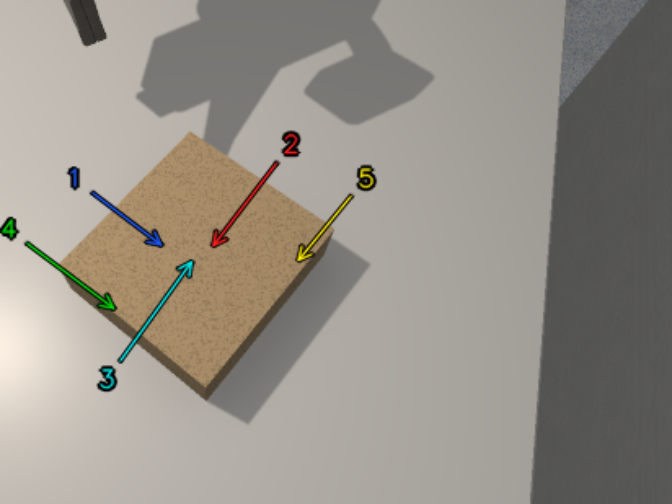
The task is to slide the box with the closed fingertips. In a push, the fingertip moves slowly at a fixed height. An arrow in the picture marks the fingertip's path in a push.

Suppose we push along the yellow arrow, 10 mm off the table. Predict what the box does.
It slides, and turns clockwise by about 10° (seen from above).
